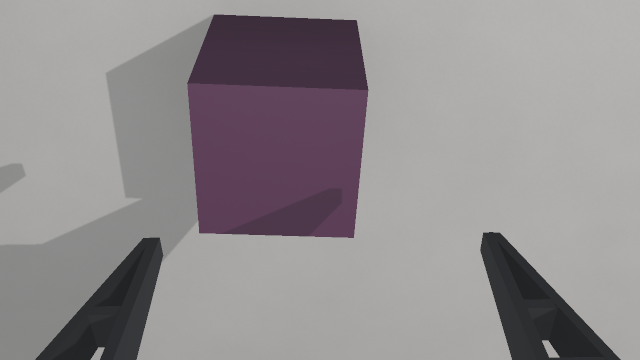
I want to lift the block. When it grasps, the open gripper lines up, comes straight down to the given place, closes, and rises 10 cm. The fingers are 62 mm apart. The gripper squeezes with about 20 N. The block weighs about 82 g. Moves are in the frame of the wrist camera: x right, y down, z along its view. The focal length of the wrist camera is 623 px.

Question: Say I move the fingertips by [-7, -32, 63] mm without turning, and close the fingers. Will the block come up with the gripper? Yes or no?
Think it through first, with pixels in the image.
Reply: Open fingertips: [191, 113] and [401, 110]
Their height above the table: 18 mm
Way in: clear.
The fingers overlap it by 30 mm from their tips.
Width at the pads: 42 mm
Once gripped, the pads press on it head-on.
Weight: about 82 g
Center of mass: [281, 122], 1 mm horizontally from the middle of where it's gripped
The pads can hold that.
Answer: Yes
